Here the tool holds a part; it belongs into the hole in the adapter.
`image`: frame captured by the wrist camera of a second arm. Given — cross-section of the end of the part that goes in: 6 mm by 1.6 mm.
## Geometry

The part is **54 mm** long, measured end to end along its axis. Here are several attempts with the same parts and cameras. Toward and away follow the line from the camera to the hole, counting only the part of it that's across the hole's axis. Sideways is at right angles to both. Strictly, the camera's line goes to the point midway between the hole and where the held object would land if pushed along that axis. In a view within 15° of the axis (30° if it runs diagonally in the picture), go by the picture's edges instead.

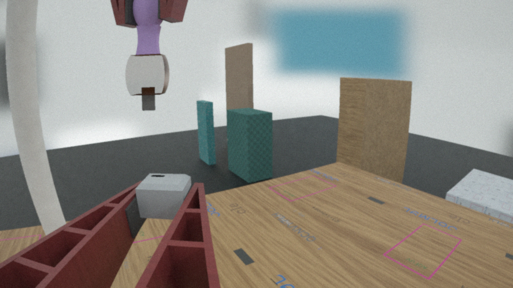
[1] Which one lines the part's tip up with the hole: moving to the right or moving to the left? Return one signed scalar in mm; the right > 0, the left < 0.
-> 1.4

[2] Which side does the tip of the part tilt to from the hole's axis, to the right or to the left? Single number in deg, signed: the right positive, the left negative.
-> -2
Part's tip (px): (148, 110)
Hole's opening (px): (157, 175)

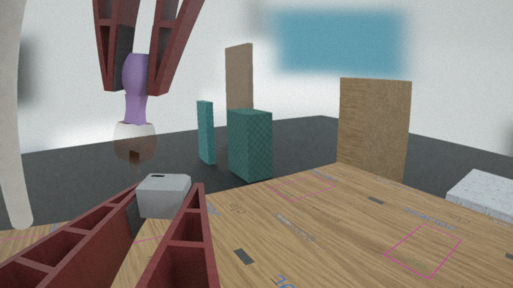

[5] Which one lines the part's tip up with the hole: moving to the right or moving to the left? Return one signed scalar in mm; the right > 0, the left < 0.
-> 10.7

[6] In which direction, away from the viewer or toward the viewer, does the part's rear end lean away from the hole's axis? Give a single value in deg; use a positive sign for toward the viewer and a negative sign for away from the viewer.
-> 5

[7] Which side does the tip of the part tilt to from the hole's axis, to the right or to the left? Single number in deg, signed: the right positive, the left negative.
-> -7
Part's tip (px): (134, 172)
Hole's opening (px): (157, 175)

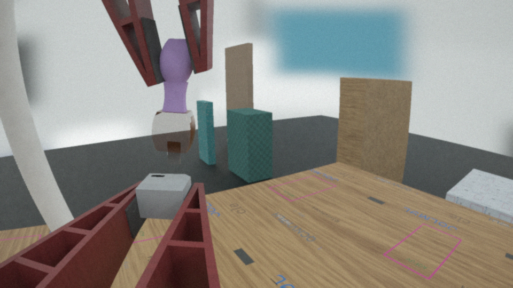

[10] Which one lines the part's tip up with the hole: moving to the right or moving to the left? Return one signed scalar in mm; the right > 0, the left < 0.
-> -7.9

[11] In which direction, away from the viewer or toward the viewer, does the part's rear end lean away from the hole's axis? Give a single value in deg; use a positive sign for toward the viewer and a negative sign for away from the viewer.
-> 2

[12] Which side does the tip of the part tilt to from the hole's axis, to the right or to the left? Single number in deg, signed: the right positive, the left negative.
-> -5
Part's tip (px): (173, 163)
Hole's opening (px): (157, 175)

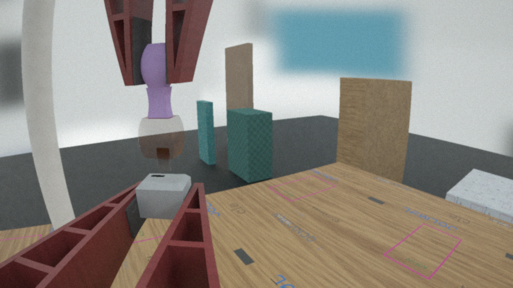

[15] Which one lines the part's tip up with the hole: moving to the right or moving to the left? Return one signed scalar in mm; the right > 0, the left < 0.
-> -3.4

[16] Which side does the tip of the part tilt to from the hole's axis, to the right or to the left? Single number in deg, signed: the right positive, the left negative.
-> 0
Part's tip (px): (164, 170)
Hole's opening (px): (157, 175)
